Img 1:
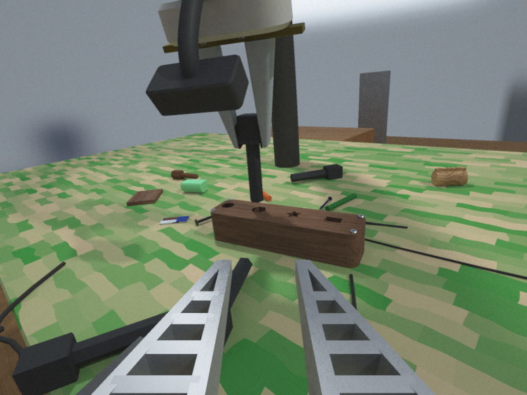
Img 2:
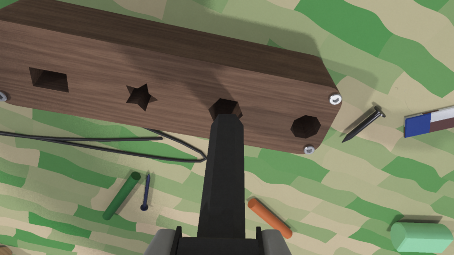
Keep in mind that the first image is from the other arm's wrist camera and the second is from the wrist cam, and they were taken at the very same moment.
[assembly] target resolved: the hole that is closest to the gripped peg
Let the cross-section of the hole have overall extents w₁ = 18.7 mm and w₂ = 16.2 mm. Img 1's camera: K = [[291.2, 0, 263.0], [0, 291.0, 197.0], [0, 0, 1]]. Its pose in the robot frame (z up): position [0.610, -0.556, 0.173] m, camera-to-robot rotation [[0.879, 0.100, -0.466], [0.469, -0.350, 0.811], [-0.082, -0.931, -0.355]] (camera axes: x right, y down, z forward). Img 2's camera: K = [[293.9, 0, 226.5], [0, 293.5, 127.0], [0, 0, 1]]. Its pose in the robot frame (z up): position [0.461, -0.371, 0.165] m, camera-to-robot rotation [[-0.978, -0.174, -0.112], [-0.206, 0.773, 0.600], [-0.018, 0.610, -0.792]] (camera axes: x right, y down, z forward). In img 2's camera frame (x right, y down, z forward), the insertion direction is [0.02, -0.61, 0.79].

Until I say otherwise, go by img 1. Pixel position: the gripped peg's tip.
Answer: (256, 200)
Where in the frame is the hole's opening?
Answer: (258, 209)
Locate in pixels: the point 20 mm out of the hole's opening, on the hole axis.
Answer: (257, 193)
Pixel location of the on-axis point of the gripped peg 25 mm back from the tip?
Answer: (255, 179)
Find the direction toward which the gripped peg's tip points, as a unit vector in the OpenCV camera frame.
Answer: [0.07, 0.93, 0.36]
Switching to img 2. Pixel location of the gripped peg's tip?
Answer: (227, 125)
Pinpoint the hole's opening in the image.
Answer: (225, 112)
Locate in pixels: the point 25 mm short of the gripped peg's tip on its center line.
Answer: (225, 160)
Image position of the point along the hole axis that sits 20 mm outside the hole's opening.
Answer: (224, 136)
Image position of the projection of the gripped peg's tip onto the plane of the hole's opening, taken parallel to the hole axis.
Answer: (227, 111)
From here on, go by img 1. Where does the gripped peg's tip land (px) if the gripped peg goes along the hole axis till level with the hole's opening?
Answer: (257, 209)
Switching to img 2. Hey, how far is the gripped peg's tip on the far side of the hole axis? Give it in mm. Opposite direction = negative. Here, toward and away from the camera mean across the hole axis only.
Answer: -1
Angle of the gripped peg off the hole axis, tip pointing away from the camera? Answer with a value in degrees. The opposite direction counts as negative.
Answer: 0
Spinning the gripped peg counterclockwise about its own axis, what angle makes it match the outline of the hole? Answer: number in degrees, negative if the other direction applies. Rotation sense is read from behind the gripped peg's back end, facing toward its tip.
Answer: -13
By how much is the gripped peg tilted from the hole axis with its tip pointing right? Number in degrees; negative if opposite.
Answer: 1
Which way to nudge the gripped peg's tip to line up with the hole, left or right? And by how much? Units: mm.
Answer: 1 mm left
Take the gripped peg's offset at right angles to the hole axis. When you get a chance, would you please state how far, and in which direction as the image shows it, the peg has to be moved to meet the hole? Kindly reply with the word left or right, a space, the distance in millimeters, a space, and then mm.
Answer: left 1 mm
